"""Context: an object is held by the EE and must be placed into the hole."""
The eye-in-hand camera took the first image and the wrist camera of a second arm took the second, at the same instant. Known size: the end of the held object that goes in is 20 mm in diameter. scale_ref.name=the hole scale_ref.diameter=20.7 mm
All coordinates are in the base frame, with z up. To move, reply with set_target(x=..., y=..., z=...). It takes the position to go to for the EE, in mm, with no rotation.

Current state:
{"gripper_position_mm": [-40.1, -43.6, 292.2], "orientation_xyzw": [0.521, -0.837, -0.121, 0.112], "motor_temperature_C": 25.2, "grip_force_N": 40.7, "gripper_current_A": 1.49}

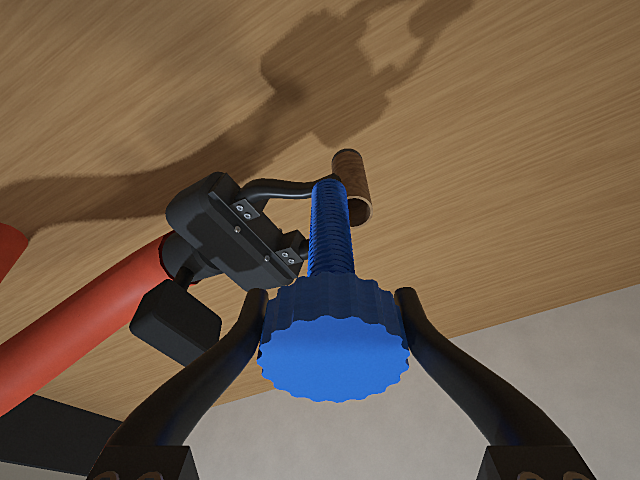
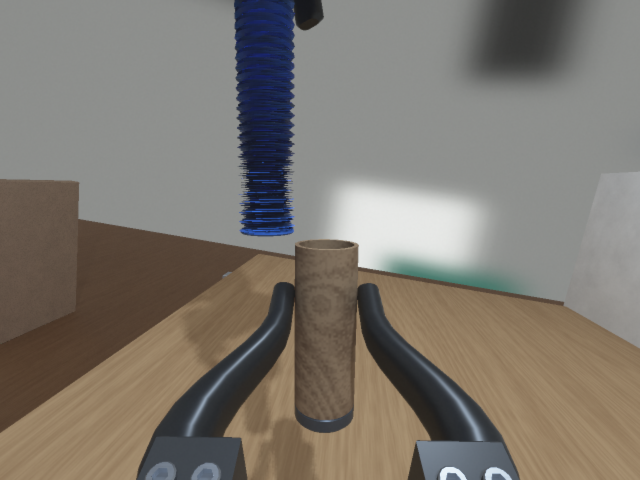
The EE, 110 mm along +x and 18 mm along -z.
set_target(x=69.9, y=-43.6, z=274.2)
